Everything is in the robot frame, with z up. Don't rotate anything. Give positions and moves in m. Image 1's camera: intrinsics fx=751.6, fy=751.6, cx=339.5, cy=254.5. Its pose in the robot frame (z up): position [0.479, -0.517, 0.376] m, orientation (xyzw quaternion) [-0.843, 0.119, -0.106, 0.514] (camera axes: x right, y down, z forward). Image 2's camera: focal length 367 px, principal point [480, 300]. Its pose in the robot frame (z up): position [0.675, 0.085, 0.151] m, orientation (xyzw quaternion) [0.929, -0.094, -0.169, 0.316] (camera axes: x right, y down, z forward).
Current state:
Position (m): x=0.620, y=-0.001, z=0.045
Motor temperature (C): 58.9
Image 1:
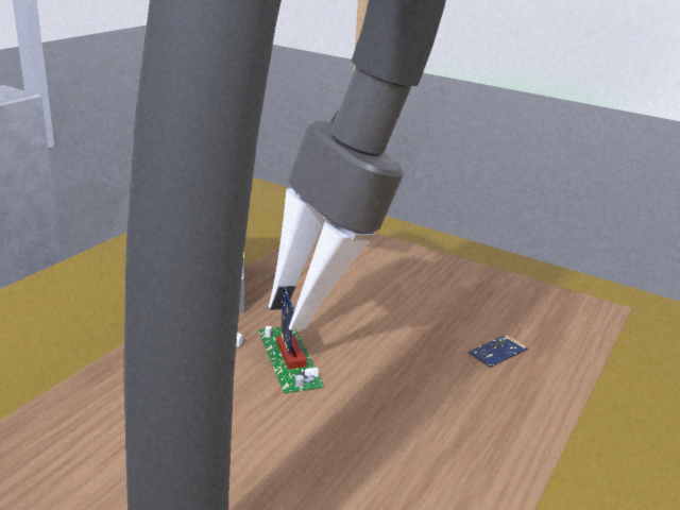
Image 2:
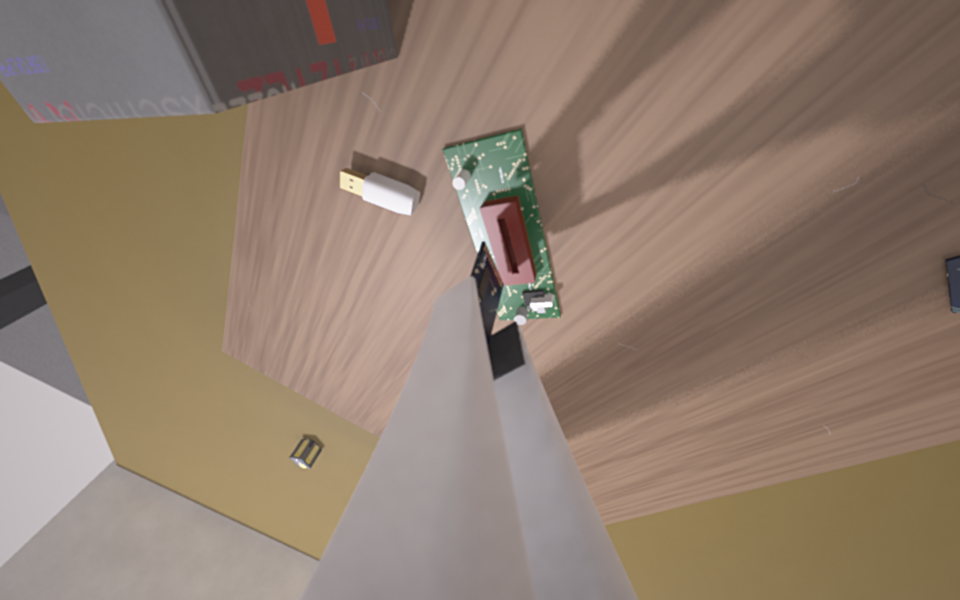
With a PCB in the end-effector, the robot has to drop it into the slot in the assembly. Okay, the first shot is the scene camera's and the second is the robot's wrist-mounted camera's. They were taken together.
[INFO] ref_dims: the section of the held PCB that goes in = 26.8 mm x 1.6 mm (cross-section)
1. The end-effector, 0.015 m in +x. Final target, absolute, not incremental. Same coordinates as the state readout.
x=0.635, y=-0.001, z=0.045
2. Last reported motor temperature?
58.9 C
